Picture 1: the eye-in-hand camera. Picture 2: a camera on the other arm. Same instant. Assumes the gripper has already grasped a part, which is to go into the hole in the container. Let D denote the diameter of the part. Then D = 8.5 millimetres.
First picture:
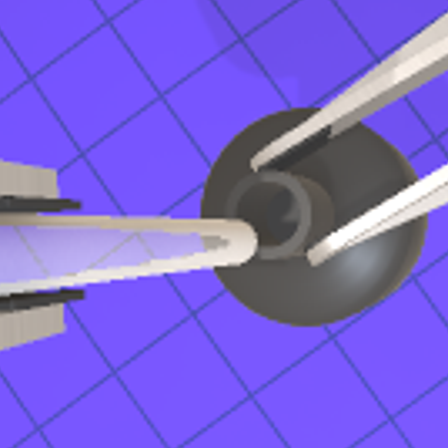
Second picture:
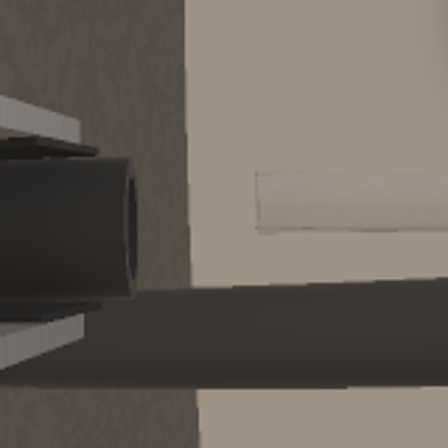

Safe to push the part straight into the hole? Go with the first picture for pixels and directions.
No. Shift the part 3 mm right and 6 mm up in the image. Then guide it straight in.
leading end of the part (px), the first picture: (235, 242)
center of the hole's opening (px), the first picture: (267, 214)
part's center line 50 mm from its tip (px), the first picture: (154, 246)
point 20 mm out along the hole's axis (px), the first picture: (245, 213)
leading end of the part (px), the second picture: (257, 202)
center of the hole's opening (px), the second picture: (132, 227)
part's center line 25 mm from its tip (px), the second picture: (436, 200)
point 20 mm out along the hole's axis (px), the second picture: (284, 225)
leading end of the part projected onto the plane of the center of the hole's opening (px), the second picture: (136, 204)
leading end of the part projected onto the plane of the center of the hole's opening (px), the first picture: (254, 241)
